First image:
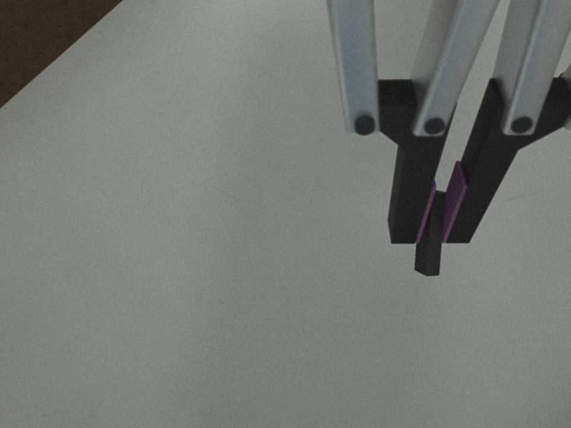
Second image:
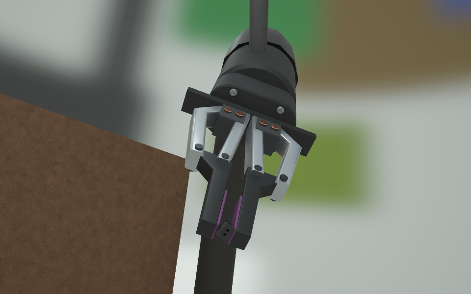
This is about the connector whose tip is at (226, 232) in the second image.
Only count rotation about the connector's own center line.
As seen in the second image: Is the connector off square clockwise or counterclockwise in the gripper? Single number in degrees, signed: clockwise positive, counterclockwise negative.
19
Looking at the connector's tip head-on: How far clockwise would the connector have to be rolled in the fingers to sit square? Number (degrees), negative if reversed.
-19
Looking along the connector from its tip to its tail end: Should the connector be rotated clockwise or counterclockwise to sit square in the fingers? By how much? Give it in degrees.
19 degrees counterclockwise
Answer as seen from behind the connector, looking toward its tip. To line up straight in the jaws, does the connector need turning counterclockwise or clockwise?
Clockwise
